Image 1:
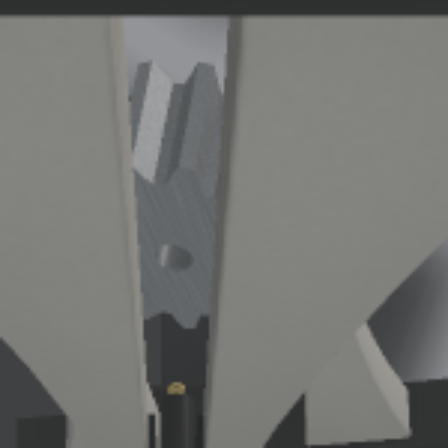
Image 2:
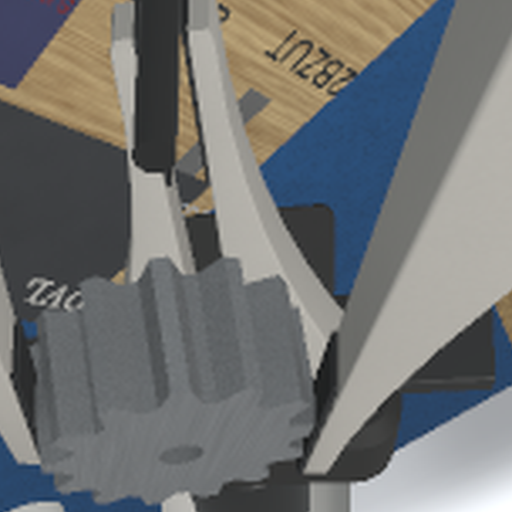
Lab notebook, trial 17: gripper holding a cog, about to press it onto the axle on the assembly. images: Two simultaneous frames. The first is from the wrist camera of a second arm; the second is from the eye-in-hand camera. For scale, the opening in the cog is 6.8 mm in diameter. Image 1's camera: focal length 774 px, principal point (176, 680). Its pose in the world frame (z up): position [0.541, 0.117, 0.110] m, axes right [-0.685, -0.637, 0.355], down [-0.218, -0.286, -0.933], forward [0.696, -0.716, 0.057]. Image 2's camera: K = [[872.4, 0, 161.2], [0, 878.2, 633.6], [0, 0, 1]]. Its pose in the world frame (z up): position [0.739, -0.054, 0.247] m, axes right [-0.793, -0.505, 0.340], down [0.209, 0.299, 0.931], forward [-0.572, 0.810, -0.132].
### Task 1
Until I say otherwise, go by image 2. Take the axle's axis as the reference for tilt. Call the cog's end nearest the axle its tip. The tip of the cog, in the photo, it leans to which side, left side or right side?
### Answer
left

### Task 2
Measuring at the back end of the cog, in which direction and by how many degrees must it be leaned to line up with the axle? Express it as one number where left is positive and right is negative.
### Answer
+10°

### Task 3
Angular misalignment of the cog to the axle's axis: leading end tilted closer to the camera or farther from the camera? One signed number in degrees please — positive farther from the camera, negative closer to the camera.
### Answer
-1

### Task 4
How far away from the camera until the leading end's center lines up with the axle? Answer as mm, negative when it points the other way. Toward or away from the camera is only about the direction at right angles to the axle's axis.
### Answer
-13.1
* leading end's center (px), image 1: (173, 258)
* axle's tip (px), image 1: (175, 402)
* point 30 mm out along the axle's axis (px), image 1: (175, 263)
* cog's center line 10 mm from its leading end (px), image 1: (183, 208)
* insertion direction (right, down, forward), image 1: [0.00, 0.98, -0.18]
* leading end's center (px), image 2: (163, 339)
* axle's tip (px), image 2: (154, 157)
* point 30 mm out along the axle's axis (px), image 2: (146, 353)
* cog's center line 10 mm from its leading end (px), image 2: (172, 401)
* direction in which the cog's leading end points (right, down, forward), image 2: [-0.15, -0.97, 0.18]
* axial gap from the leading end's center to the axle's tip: 20.4 mm
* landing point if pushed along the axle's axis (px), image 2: (167, 219)
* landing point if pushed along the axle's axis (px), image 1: (174, 361)

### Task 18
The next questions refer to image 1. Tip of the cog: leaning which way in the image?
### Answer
Left

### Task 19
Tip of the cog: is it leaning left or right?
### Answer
Left.
